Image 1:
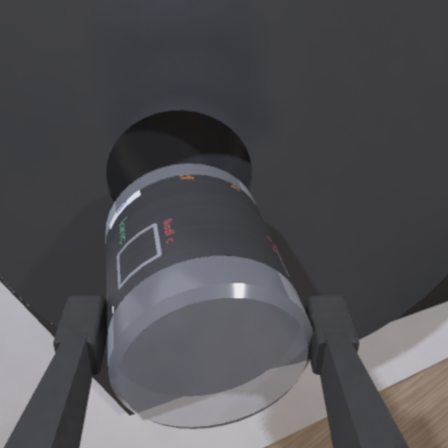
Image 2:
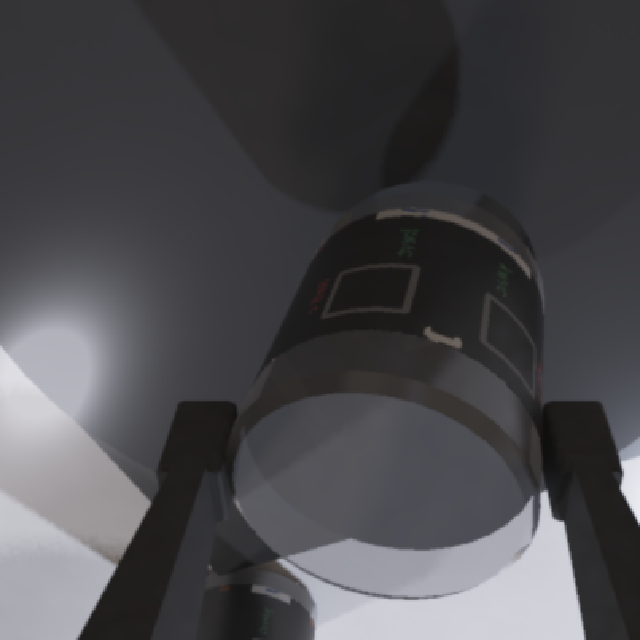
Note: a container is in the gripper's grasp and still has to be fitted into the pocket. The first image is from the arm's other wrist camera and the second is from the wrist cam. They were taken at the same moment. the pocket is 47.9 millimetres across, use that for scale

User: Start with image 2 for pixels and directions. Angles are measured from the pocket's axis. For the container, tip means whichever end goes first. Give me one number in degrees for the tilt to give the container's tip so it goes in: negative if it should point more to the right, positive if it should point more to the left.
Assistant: +7.0°

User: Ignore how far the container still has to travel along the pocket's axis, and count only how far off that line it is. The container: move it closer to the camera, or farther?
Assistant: Farther

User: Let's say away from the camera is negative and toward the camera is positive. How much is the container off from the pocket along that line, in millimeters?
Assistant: +7.7 mm

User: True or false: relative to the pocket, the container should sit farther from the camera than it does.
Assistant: True
